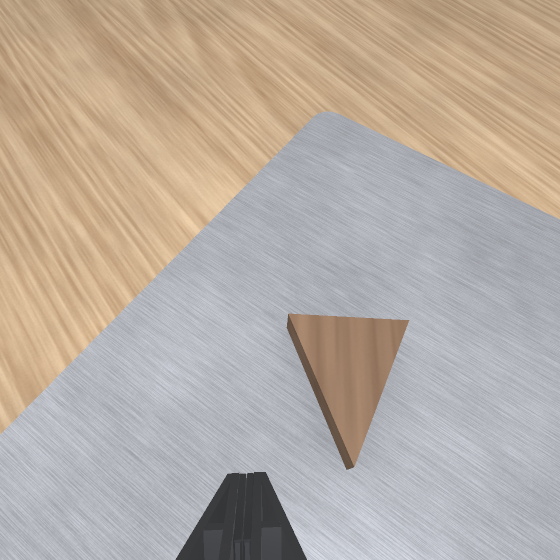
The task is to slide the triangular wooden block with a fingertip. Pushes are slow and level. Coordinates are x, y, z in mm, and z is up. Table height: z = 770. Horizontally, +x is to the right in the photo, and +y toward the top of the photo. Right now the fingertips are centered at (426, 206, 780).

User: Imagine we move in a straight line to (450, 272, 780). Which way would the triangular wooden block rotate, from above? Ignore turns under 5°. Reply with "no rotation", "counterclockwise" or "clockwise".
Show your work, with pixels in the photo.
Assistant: The push goes from (247, 491) to (315, 304).
In the photo, it goes mostly up.
The center of mass is at (346, 367).
The push's line passes left of the center of mass.
Pushing up, left of the center of mass, turns it clockwise.
Answer: clockwise
